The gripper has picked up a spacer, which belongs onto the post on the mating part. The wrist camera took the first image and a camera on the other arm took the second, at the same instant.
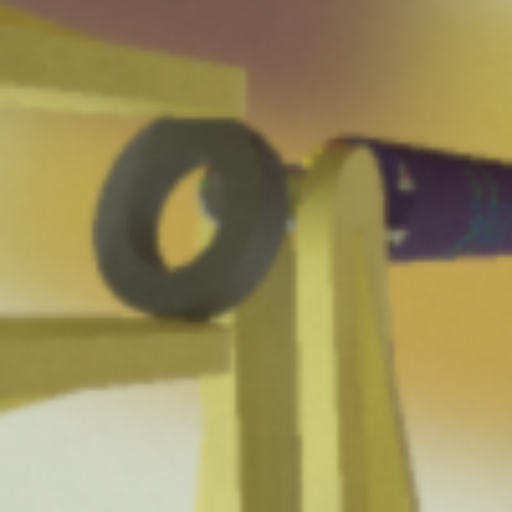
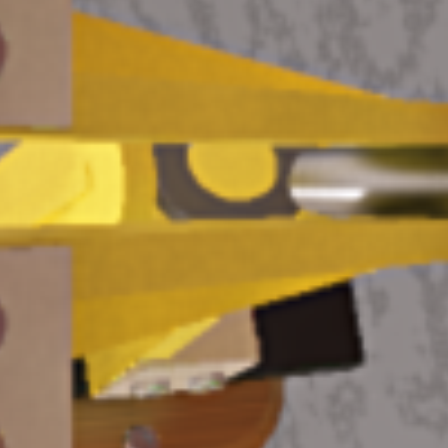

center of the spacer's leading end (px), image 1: (205, 222)
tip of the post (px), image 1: (229, 193)
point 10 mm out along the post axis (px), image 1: (186, 191)
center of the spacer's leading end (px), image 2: (236, 153)
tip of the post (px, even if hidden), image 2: (316, 180)
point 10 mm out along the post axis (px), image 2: (269, 180)
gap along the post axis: 12.3 mm
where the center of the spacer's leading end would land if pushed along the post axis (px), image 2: (294, 152)
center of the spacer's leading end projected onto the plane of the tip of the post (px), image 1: (256, 222)

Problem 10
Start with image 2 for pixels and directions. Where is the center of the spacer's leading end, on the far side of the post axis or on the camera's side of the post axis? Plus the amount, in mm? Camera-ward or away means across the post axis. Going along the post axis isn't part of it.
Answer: camera's side, 2.5 mm

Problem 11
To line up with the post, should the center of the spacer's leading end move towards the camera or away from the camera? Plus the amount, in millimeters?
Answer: away, 2.5 mm

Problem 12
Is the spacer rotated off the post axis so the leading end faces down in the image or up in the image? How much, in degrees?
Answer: up, 18°

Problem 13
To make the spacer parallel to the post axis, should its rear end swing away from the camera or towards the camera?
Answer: towards

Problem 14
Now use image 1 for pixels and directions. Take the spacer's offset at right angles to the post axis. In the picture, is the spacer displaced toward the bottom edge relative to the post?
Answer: Yes

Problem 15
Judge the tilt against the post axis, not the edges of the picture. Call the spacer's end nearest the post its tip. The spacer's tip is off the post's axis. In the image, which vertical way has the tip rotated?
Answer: Down

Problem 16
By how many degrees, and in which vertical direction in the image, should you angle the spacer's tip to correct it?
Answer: 14° up

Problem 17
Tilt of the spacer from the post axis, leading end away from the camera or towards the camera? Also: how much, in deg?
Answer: towards, 18°

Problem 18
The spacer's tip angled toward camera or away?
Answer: toward
